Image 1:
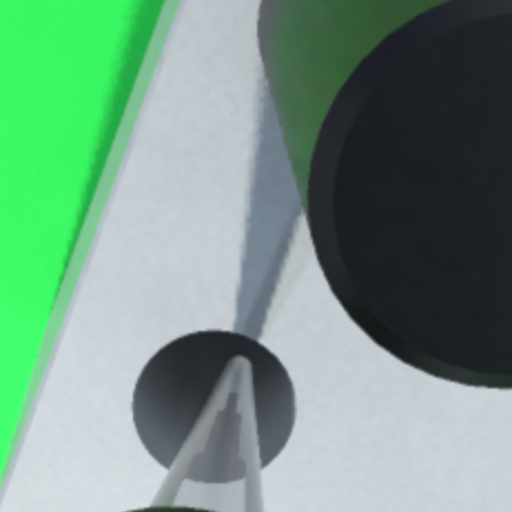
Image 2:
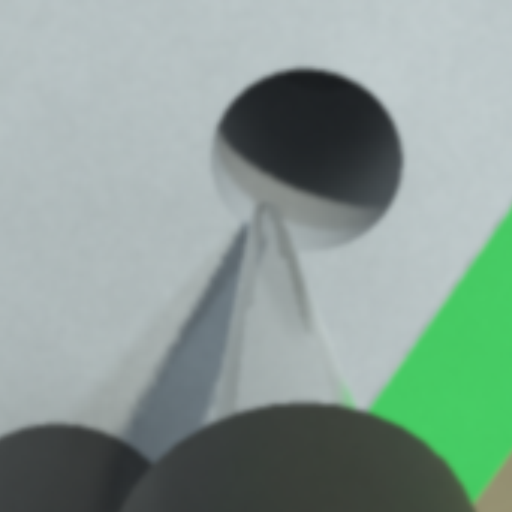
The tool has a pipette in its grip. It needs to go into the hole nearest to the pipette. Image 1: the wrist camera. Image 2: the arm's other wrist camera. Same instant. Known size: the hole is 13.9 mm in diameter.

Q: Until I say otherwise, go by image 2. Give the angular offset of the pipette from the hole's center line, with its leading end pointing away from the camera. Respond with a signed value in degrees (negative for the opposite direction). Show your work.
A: If it were straight, the pipette would be seen about 18° from end-on
It's seen about 20° from end-on
Its rear end leans 20 - 18 = 2° away from the camera, so its leading end points towards the camera
So: -2
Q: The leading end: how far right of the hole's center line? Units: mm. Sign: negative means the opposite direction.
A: -2.3
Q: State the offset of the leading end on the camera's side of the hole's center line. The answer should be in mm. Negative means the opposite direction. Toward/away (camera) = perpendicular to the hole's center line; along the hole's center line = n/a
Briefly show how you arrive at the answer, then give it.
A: Image 2: leading end at (266, 215), hole at (307, 161)
Image 1: leading end at (239, 368), hole at (214, 407)
Let g be the gap along the axis, d the offset away from image 2's camera, and s the offset to the right in image 2
s ≈ -2.3 mm
In image 2 it looks 4.3 mm out along the axis: 0.28 g + 0.96 d + 0.03 s = 4.3
In image 1 it looks -3.2 mm out along the axis: 0.34 g - 0.94 d + 0.02 s = -3.2
Solving: g = 1.8 mm, d = 4.0 mm
So: -4.0
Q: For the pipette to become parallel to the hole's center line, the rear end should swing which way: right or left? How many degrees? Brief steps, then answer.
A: Leading end at (266, 215)
30 mm back along its center line: (282, 391)
If it were straight, that would be at (236, 378)
The difference has a component of 47.4 px right
At about 17.81 px/mm, that's 47.4 / 17.81 = 2.7 mm
Its rear end leans asin(2.7 / 30) = 5° that way, so its leading end points left
So: left, 5 degrees
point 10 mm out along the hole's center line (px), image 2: (302, 202)
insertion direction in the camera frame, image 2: [-0.09, -0.31, 0.95]
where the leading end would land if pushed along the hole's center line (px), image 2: (267, 208)
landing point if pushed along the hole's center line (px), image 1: (238, 361)
